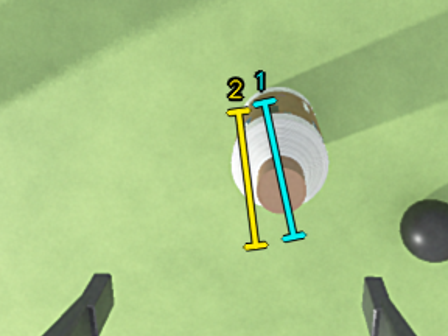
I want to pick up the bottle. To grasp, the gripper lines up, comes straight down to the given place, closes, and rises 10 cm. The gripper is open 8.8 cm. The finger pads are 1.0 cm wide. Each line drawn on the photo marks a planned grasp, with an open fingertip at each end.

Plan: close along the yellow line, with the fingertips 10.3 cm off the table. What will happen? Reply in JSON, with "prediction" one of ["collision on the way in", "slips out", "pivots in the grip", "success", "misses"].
{"prediction": "slips out"}
